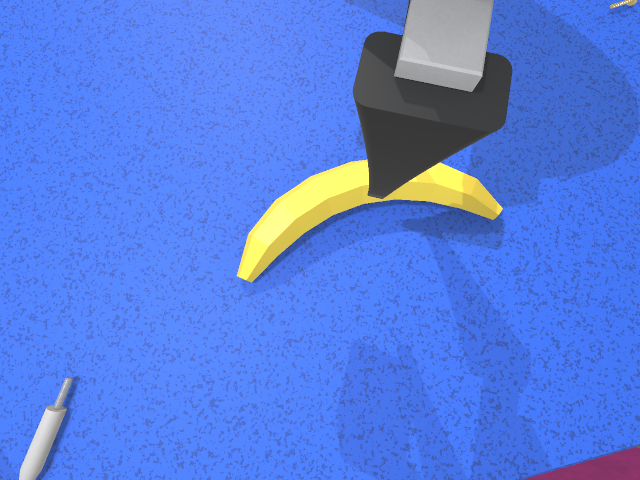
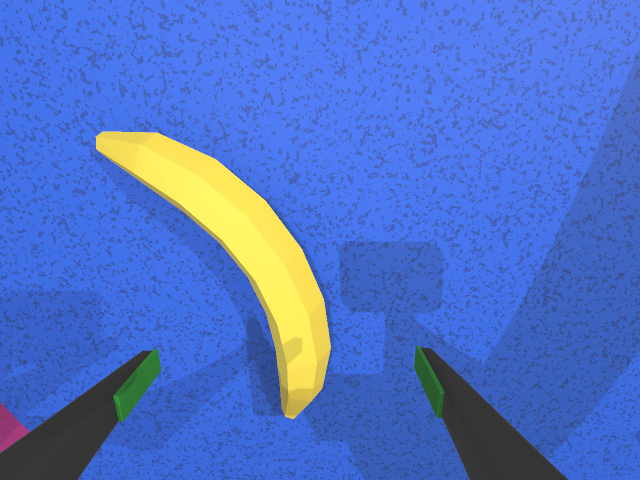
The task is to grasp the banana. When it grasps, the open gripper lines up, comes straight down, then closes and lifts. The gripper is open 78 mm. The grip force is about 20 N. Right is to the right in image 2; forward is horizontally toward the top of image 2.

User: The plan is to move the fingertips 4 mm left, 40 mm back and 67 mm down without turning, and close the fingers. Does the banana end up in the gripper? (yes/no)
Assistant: yes
